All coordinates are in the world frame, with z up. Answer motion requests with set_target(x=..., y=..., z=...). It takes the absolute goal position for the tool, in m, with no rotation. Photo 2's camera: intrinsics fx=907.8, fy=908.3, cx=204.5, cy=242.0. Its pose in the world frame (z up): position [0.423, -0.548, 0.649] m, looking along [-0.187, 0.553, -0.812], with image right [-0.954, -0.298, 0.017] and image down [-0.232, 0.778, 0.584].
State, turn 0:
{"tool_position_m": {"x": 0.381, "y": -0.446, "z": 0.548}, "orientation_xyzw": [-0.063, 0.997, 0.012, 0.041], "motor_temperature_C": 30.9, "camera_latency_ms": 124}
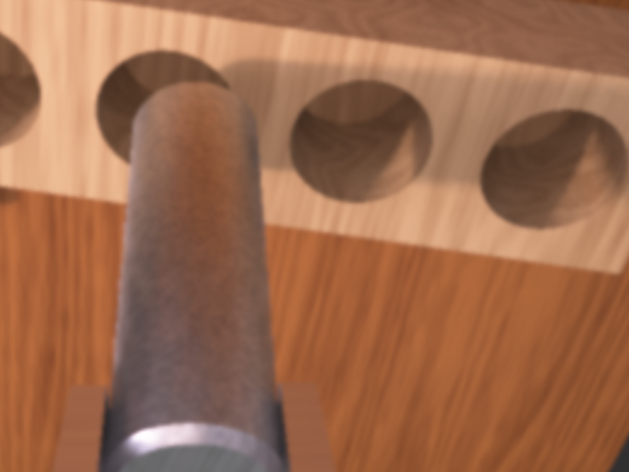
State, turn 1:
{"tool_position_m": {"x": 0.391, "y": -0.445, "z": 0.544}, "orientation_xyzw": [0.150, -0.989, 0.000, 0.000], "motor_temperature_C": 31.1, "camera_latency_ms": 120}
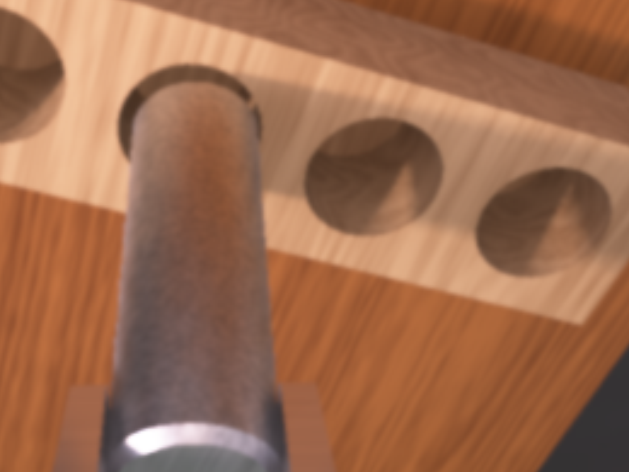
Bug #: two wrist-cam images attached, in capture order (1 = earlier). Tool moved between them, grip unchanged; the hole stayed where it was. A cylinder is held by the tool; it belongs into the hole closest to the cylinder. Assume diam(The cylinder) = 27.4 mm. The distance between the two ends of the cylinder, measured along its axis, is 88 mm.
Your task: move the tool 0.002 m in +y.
set_target(x=0.391, y=-0.443, z=0.544)
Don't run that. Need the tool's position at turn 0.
{"x": 0.381, "y": -0.446, "z": 0.548}
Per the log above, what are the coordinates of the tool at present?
{"x": 0.391, "y": -0.445, "z": 0.544}
